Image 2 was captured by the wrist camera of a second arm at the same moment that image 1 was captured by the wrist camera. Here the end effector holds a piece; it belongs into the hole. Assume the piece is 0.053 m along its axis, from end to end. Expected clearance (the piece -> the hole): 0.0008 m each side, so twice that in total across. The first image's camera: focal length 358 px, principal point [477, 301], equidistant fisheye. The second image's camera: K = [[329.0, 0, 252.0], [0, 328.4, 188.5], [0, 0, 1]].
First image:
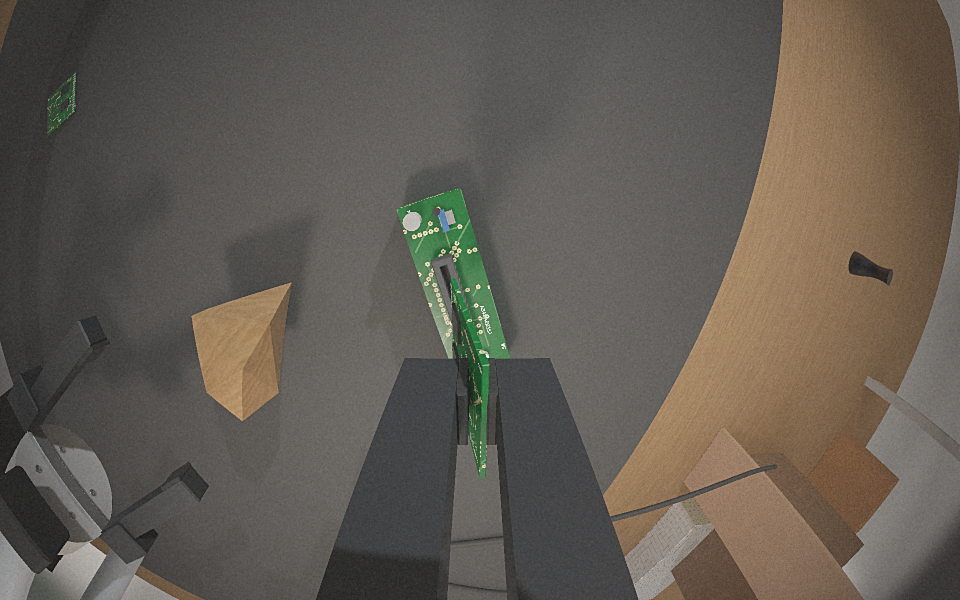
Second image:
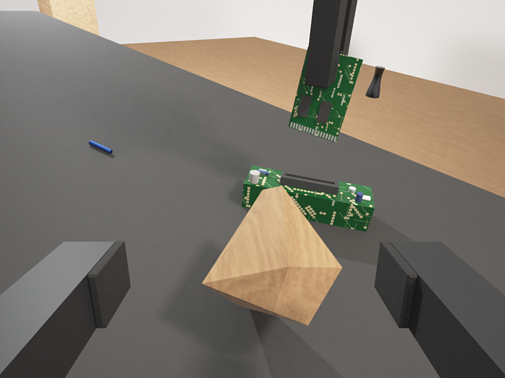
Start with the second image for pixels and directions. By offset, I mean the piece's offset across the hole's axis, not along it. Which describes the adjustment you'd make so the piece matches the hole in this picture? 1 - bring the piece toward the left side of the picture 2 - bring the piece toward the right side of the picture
2
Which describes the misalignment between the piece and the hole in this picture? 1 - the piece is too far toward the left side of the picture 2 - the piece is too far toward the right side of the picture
1
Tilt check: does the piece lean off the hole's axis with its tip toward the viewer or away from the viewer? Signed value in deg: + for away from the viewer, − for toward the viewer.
-5.3
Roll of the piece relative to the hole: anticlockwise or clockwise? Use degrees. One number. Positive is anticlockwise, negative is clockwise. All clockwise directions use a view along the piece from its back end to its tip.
-16.1
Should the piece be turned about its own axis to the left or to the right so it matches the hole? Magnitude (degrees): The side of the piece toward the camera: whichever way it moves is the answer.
right, 16.1°
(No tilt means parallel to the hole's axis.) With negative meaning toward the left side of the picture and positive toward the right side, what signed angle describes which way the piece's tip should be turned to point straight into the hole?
+4.5°
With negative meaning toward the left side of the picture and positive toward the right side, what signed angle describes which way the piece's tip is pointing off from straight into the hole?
-4.5°
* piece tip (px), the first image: [453, 325]
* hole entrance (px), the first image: [455, 304]
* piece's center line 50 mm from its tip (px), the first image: [481, 421]
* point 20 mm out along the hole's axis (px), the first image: [456, 322]
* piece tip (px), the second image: [311, 134]
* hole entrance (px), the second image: [310, 178]
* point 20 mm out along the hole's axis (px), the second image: [315, 154]
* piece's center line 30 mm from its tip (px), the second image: [324, 90]
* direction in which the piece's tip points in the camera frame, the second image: [-0.18, 0.86, 0.47]
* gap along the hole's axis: 35 mm
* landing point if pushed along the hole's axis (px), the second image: [303, 177]
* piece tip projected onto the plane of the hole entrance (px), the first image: [452, 294]
